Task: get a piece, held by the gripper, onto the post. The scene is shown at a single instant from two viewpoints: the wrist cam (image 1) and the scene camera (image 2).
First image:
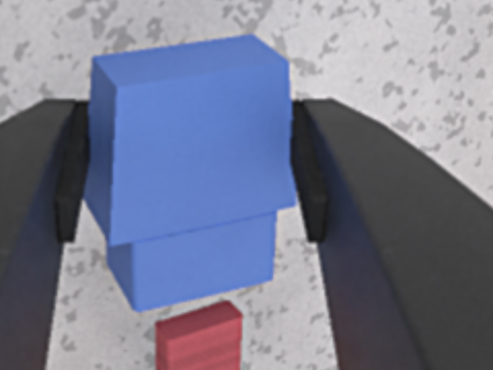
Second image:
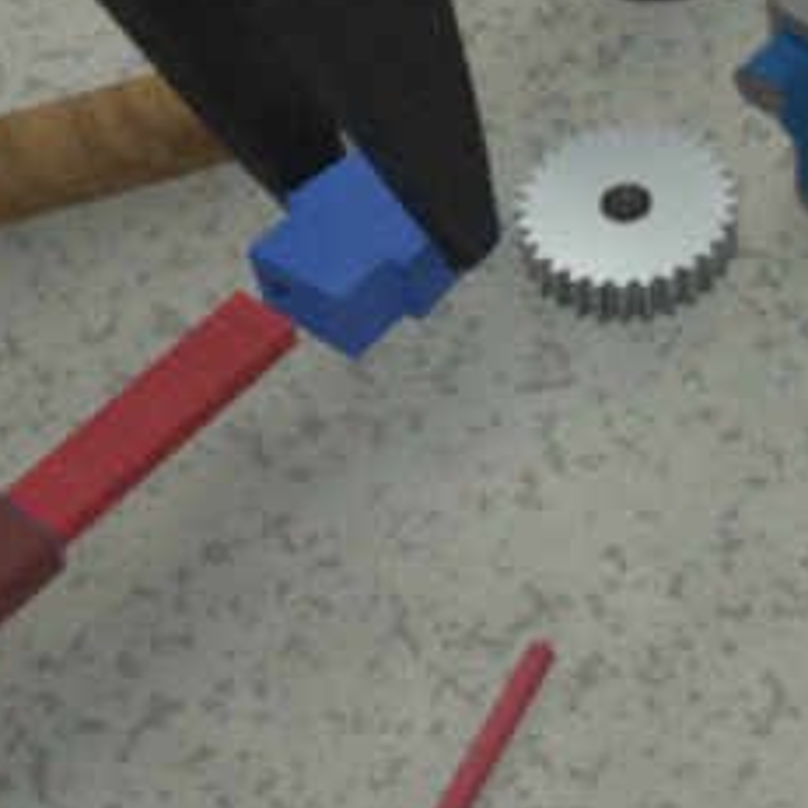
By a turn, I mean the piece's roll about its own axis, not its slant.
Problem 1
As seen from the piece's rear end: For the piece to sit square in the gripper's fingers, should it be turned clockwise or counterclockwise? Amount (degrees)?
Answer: clockwise, 21°
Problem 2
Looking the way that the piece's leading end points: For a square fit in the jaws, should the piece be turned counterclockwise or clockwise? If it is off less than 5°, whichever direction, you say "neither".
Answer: clockwise
